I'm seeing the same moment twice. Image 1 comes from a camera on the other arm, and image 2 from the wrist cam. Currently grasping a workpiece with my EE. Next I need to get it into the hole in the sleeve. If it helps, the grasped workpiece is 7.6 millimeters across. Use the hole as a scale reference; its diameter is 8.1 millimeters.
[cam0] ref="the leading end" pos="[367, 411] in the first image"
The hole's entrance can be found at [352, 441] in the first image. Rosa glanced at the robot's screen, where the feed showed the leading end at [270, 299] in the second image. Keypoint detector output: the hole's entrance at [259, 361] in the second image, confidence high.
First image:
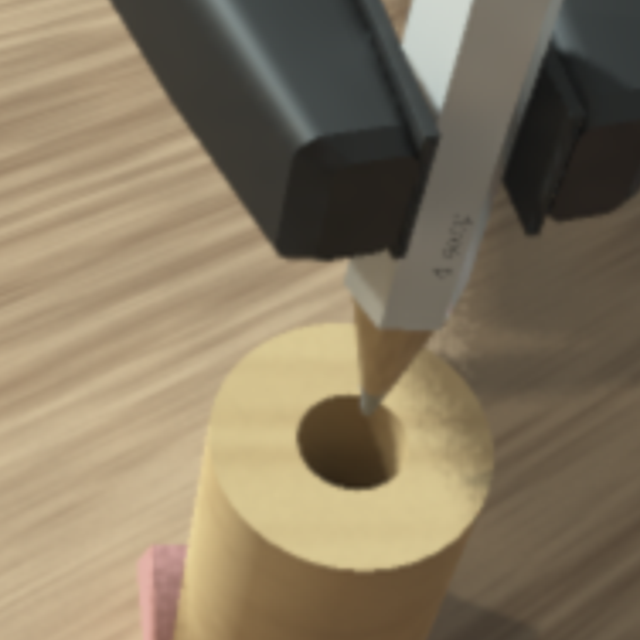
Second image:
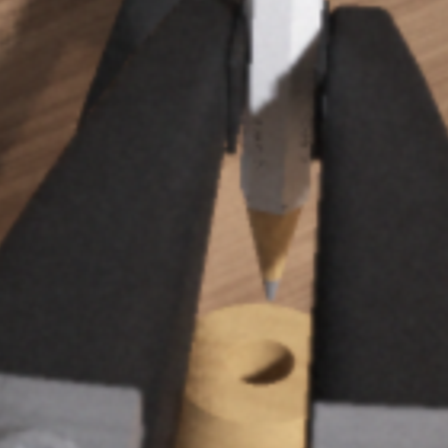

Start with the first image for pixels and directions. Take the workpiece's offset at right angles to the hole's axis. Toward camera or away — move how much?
2 mm away from the camera.
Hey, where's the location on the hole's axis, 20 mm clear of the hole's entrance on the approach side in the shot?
[400, 275]
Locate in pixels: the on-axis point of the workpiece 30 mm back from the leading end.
[453, 117]
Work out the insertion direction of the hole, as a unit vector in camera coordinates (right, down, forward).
[-0.18, 0.54, 0.82]
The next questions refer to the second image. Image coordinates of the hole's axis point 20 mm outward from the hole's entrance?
[264, 222]
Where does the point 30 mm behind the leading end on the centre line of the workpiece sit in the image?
[279, 67]
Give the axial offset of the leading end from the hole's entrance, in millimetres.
8 mm
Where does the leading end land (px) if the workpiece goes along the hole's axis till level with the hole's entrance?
[268, 349]
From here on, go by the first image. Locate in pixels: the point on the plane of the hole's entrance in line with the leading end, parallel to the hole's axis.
[350, 469]
